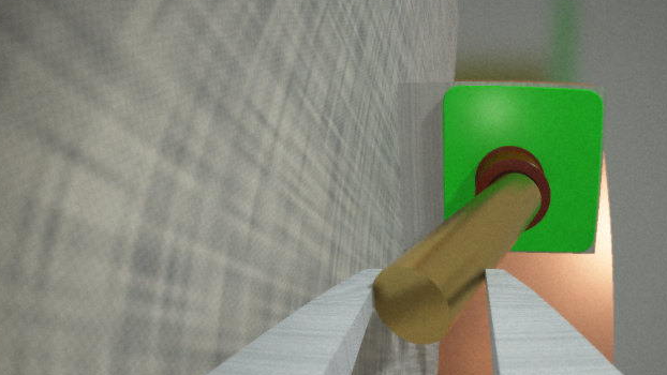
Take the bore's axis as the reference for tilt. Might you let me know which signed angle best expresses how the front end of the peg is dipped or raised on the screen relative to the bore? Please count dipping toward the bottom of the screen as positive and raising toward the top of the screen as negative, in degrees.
-5°

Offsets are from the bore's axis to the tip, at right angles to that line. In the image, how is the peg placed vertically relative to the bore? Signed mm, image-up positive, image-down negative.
+2.6 mm

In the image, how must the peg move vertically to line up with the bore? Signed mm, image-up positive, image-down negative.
-2.6 mm

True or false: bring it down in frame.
True

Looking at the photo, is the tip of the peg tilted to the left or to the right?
To the right.

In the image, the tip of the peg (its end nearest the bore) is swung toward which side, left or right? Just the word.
right
